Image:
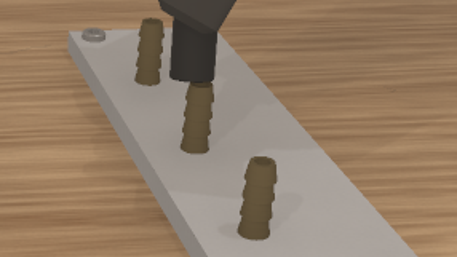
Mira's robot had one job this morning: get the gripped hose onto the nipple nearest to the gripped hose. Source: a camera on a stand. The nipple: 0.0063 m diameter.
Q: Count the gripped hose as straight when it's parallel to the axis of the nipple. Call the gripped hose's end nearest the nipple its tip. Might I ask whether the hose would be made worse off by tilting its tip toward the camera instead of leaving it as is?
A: Yes
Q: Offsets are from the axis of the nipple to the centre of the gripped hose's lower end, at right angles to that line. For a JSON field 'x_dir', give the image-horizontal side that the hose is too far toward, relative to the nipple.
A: left
